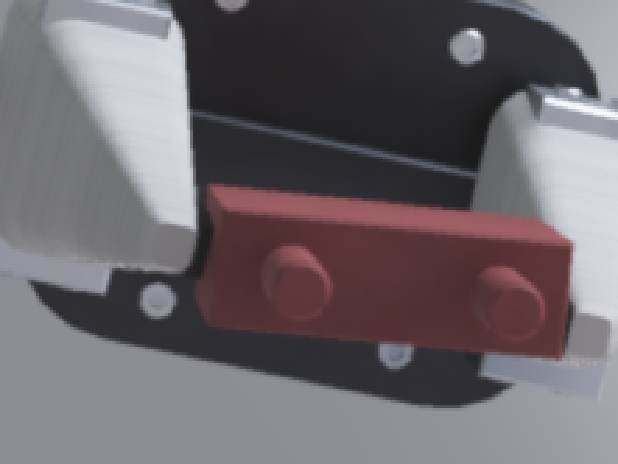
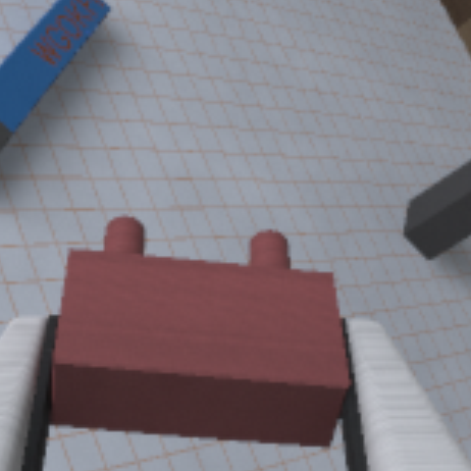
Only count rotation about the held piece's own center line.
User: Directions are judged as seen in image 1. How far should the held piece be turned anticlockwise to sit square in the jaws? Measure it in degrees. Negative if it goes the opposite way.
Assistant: -6
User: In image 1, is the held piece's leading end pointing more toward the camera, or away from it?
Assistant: toward
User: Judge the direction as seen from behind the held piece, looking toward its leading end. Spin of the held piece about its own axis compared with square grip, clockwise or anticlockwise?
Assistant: clockwise
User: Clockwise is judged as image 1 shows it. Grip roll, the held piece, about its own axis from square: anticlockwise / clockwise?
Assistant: anticlockwise
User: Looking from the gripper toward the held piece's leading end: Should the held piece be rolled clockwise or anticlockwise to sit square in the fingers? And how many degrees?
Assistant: anticlockwise, 6°
